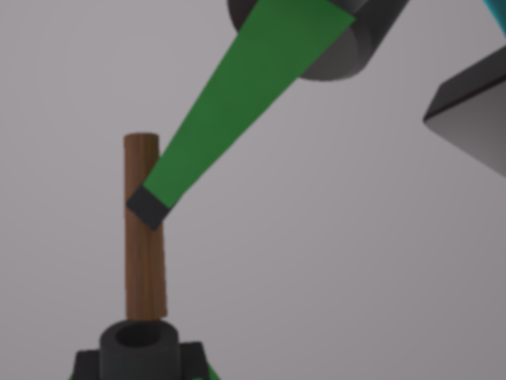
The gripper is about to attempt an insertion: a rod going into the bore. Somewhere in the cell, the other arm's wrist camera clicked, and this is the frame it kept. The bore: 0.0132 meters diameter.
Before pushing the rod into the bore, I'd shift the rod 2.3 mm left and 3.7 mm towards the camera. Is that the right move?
Not yet. Tilt the rod's rear end 12° towards the camera, pivoting on its tip. Then make that move, and slide it straight in.
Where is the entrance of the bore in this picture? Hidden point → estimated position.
[139, 334]
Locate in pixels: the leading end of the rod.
[146, 315]
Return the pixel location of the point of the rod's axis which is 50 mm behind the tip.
[141, 138]
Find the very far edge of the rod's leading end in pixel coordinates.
[146, 311]
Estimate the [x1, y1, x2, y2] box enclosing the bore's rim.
[114, 323, 163, 347]
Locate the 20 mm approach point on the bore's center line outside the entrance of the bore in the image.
[135, 254]
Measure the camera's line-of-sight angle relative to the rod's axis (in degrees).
80°
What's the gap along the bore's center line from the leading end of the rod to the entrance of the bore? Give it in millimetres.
3.0 mm
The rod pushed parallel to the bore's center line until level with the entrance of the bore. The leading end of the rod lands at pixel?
[147, 327]
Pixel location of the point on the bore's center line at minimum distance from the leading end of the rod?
[138, 322]
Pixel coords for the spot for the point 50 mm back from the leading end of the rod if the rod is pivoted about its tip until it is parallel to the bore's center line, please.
[137, 134]
